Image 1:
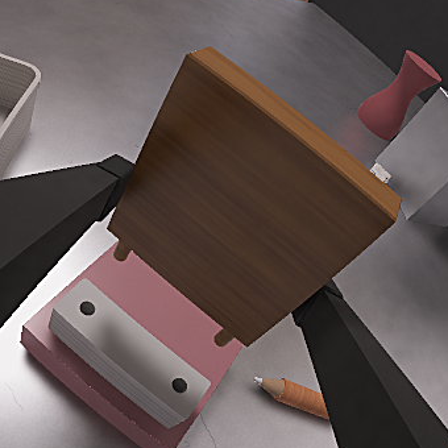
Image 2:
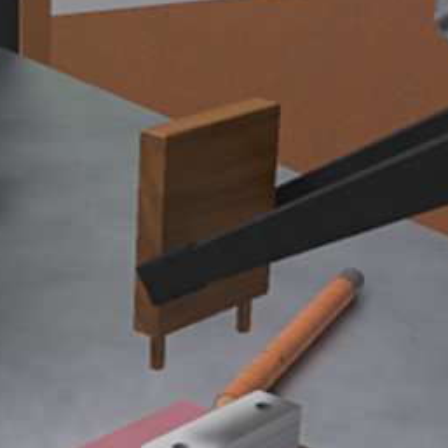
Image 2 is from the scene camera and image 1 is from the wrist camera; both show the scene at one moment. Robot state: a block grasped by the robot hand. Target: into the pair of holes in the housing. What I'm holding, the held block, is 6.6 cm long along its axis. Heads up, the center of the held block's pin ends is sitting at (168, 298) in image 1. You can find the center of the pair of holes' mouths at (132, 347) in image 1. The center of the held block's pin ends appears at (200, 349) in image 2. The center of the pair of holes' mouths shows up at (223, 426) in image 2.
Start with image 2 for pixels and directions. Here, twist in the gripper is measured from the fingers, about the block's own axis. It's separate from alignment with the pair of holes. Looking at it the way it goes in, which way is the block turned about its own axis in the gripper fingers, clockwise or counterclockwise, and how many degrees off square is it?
16° clockwise
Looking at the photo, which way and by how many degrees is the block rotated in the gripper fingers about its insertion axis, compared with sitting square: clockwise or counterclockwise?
clockwise, 16°
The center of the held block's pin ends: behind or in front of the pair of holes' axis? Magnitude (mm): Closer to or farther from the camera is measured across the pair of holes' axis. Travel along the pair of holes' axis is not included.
4.5 mm behind
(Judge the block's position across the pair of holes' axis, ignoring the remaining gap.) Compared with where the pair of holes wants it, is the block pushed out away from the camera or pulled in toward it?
Pushed out
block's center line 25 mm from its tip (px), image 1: (205, 250)
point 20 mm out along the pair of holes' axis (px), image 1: (153, 320)
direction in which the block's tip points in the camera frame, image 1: [-0.43, 0.60, 0.68]
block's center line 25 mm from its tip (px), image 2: (205, 263)
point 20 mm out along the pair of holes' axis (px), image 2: (227, 359)
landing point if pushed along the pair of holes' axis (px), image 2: (197, 417)
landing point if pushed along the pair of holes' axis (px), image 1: (146, 328)
